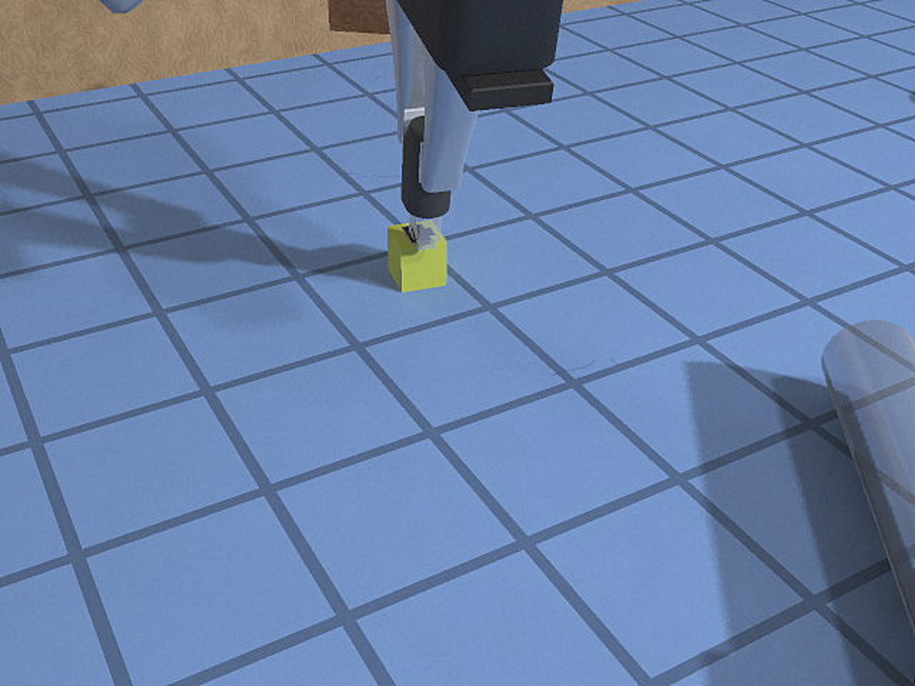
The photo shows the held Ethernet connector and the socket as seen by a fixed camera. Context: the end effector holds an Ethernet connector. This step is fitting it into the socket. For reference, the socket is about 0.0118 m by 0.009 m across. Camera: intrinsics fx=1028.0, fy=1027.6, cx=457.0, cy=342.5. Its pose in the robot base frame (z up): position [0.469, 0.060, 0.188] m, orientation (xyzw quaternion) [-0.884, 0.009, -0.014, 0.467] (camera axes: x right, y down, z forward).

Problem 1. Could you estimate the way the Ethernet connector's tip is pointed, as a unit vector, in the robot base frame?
[-0.05, 0.15, -0.99]
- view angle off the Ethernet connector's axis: 53.0°
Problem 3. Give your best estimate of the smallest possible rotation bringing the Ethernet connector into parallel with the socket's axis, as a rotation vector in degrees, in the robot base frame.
[-8, -3, 0]
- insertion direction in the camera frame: [-0.02, 0.83, 0.56]
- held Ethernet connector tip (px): (422, 239)
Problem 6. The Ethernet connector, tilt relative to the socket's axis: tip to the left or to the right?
left
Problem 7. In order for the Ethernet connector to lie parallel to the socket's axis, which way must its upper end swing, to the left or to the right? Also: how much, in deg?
left, 2.9°
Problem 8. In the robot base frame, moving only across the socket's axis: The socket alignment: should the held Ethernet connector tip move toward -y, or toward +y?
+y
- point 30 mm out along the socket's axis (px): (416, 153)
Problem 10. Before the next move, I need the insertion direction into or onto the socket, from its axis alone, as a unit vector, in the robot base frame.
[0.00, 0.00, -1.00]
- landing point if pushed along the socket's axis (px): (422, 245)
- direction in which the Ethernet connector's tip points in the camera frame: [-0.07, 0.73, 0.68]
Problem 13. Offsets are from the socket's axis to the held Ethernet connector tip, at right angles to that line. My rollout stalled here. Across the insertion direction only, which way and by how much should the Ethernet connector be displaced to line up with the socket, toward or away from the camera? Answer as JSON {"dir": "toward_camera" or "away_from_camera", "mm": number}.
{"dir": "away_from_camera", "mm": 8.3}
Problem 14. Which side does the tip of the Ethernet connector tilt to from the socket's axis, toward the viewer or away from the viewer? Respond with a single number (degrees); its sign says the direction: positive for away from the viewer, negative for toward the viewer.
8.4
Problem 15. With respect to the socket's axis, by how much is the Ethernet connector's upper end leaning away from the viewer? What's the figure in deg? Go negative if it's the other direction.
-8.4
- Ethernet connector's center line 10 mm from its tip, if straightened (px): (422, 213)
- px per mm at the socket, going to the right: 2.9
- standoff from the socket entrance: 2.1 mm
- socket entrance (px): (416, 233)
